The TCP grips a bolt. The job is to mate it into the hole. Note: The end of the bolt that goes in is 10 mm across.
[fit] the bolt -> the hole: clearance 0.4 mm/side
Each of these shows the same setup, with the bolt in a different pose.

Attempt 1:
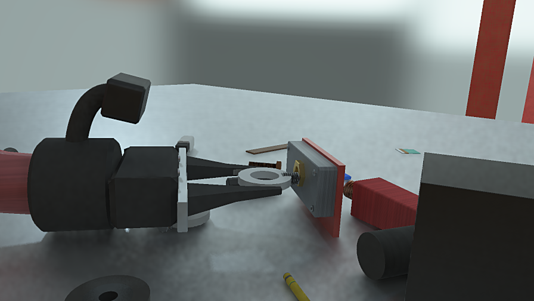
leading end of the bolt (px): (298, 178)
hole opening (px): (296, 173)
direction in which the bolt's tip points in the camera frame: [0.98, -0.01, 0.20]
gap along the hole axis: 0.8 mm

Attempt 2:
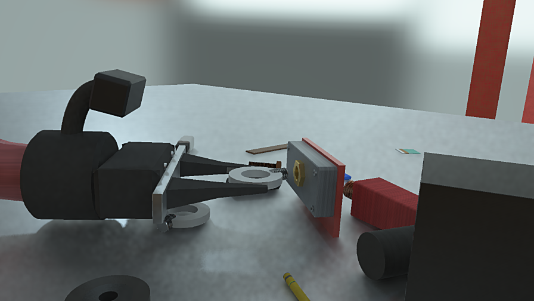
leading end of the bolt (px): (285, 173)
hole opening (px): (296, 173)
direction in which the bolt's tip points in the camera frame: [0.87, -0.09, 0.48]
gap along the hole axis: 9.1 mm

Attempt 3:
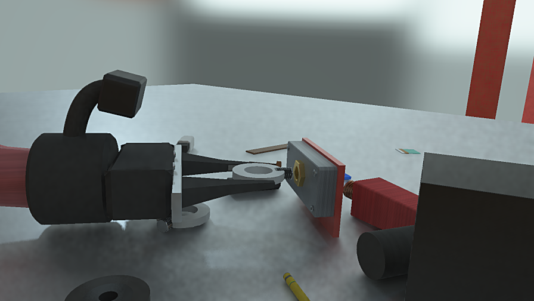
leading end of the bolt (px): (291, 173)
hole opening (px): (296, 173)
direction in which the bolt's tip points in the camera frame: [0.98, -0.01, 0.20]
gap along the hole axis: 4.2 mm

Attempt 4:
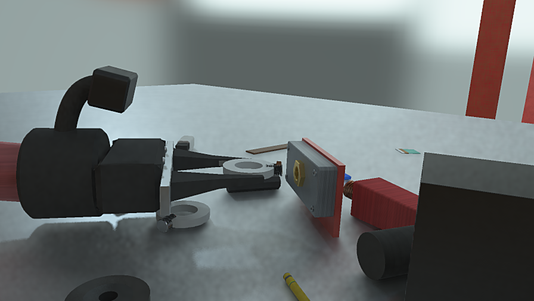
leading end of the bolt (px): (282, 170)
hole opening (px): (296, 173)
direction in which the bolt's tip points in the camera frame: [1.00, 0.04, 0.00]
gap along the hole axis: 11.6 mm

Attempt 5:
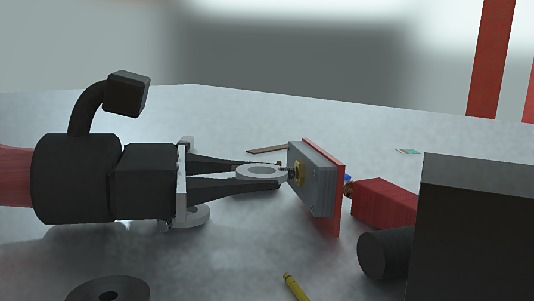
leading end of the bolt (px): (294, 173)
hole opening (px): (296, 173)
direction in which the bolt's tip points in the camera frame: [0.98, -0.01, 0.21]
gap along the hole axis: 1.6 mm
